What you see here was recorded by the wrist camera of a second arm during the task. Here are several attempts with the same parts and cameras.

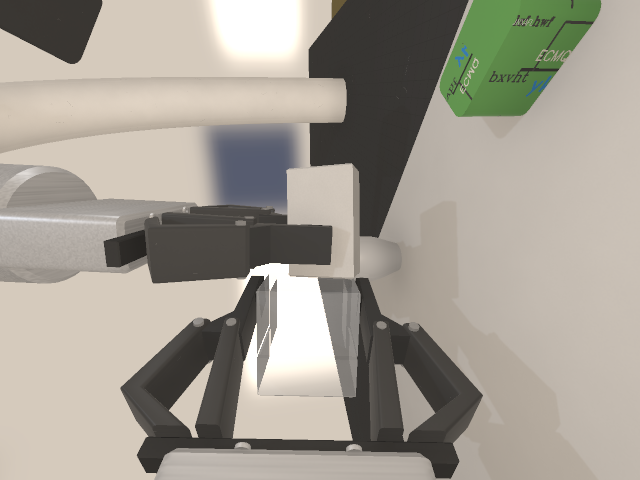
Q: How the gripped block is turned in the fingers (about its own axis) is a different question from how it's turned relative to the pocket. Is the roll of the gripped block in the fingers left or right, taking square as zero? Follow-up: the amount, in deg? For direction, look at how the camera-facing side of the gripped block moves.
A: Left, 17.4°

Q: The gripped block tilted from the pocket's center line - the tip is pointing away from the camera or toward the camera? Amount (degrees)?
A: Toward, 6.2°

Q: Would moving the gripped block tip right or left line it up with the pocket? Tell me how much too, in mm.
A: Left, 9 mm

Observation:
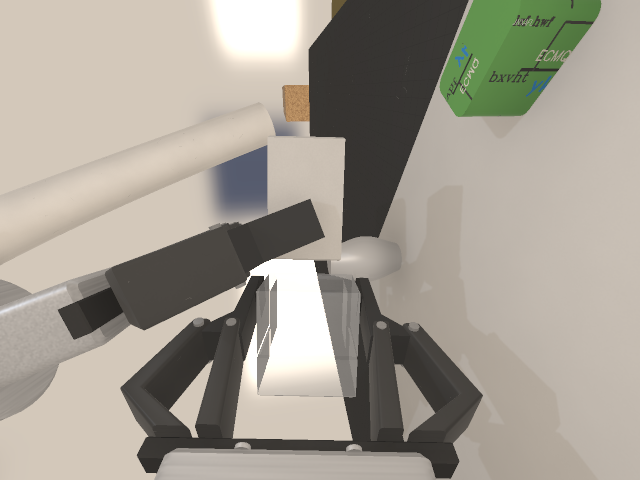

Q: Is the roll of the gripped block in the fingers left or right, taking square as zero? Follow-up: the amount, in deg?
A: Left, 10.2°

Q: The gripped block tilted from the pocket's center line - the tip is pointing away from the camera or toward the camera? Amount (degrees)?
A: 0.0°

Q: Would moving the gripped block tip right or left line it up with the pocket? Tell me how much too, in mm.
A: Right, 3 mm

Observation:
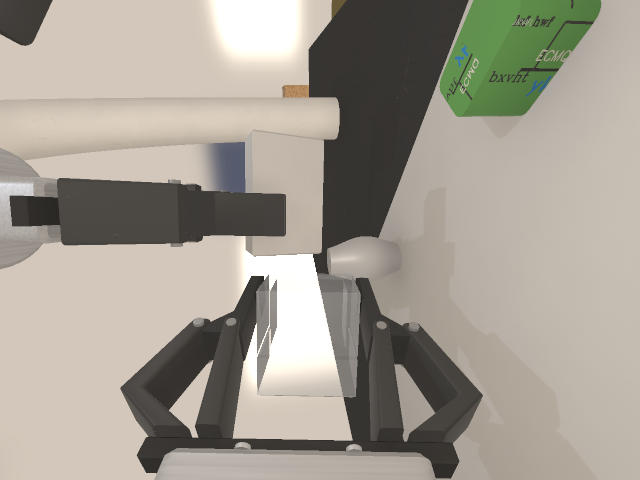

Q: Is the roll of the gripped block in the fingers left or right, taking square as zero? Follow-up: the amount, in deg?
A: Right, 24.3°

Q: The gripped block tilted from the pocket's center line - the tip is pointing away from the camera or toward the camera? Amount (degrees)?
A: Toward, 2.4°

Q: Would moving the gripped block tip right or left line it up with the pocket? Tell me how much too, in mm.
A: Right, 15 mm

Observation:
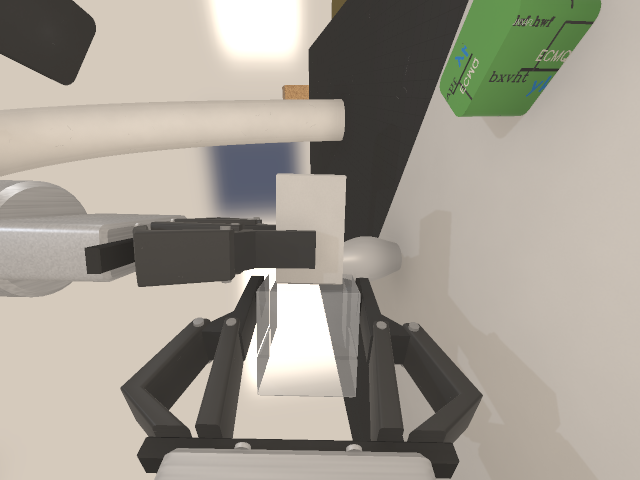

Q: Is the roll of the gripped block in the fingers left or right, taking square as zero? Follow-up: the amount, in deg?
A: 0.0°

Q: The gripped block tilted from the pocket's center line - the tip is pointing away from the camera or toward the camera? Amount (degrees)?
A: 0.0°

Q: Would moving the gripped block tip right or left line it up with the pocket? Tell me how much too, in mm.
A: 0 mm
